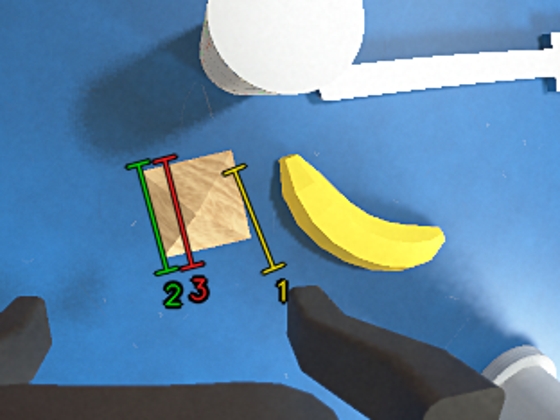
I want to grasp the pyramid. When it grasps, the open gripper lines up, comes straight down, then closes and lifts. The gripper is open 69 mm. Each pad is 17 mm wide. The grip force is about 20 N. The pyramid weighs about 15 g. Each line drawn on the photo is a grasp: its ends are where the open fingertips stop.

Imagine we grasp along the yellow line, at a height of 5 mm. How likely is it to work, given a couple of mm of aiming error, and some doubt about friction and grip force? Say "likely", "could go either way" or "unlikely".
unlikely
